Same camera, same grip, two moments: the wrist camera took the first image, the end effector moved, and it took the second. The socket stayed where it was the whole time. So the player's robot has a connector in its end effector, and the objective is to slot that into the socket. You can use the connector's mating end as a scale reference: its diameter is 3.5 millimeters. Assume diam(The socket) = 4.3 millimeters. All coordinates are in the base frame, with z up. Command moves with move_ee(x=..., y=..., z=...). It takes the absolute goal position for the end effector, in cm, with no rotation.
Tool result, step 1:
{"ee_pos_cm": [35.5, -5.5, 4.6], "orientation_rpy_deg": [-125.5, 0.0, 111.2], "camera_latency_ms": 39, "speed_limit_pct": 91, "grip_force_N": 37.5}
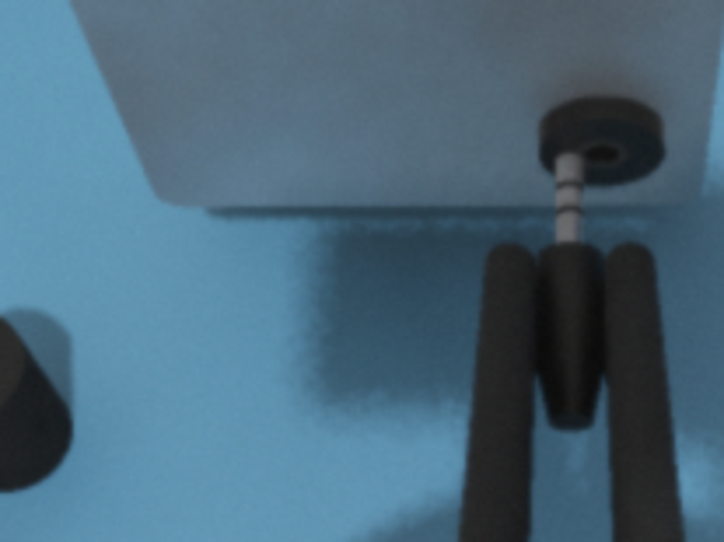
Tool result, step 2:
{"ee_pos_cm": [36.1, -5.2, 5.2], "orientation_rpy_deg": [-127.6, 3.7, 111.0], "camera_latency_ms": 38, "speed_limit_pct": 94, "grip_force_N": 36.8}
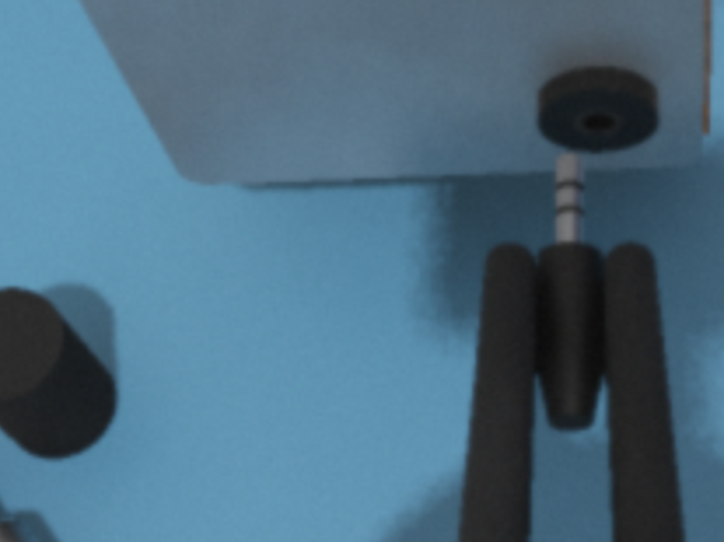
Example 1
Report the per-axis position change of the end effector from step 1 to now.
[0.6, 0.3, 0.6]
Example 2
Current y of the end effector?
-5.2
